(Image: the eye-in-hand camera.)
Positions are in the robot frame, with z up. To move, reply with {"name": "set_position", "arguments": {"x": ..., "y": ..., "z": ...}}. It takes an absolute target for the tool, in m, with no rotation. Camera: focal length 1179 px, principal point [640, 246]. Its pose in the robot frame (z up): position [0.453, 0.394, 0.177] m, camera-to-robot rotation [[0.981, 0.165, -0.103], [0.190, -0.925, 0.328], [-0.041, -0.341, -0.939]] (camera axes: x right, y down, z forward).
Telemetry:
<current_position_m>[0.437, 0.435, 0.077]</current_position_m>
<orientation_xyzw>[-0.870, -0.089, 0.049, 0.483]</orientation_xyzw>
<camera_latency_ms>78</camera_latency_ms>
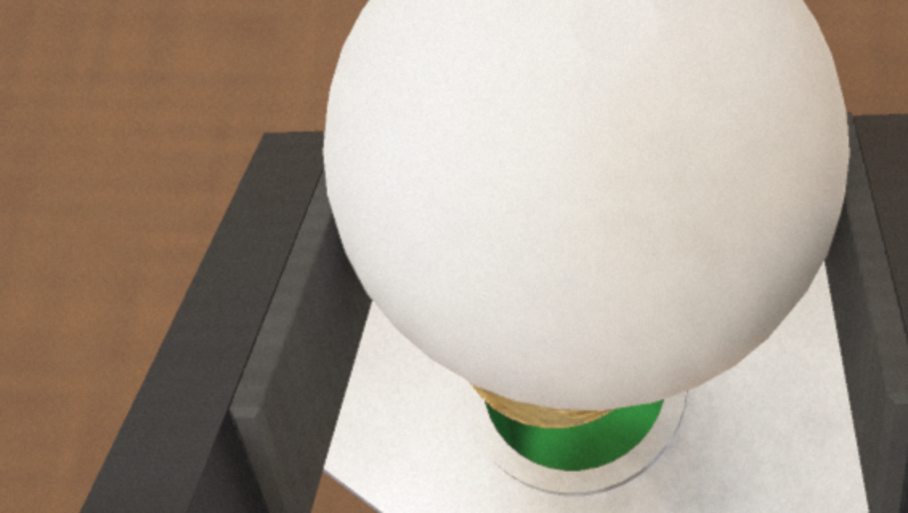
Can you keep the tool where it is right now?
{"name": "set_position", "arguments": {"x": 0.437, "y": 0.435, "z": 0.077}}
